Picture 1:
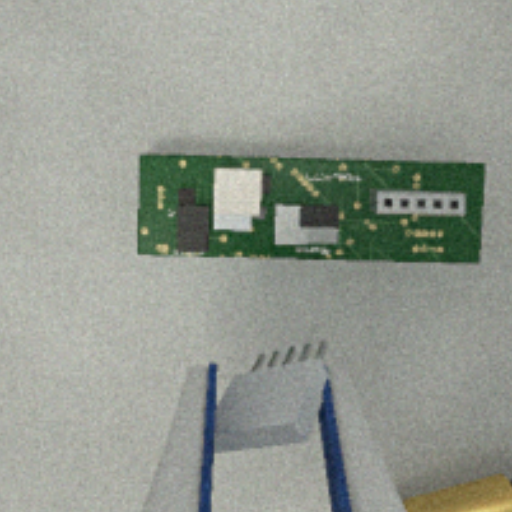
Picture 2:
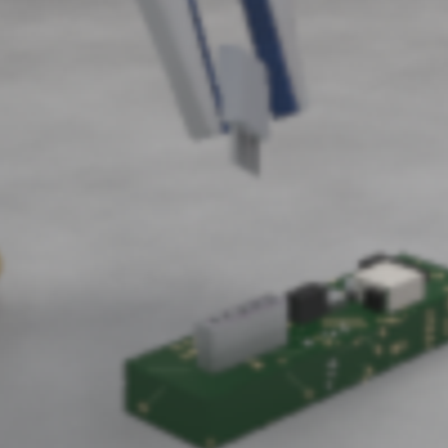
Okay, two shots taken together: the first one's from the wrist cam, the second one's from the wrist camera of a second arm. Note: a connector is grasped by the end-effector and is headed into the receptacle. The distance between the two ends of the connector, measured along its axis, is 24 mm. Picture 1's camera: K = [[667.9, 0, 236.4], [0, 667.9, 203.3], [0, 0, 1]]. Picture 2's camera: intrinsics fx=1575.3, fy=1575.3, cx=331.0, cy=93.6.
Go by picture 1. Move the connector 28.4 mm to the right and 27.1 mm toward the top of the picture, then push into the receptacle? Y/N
No. Swing the connector's back end 21° to the right and 21° toward the top of the picture, pivoting on its tip. Roll it 26° clockwise, as seen from its back end. Then make that move, and slide it straight in.

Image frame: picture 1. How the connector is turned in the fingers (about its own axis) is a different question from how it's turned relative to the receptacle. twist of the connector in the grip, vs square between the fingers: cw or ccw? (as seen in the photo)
ccw

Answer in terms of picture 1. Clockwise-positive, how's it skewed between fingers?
-31°
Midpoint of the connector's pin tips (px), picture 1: [293, 348]
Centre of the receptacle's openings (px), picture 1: [421, 203]
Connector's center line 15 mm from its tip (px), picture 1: [269, 400]
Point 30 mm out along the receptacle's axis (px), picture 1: [471, 219]
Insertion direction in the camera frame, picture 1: [0.00, -0.09, 1.00]
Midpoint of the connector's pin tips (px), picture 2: [245, 170]
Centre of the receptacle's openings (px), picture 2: [242, 308]
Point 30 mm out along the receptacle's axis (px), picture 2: [241, 151]
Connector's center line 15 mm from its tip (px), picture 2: [244, 99]
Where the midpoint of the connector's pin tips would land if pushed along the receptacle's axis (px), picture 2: [246, 235]
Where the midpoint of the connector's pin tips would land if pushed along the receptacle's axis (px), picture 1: [287, 329]
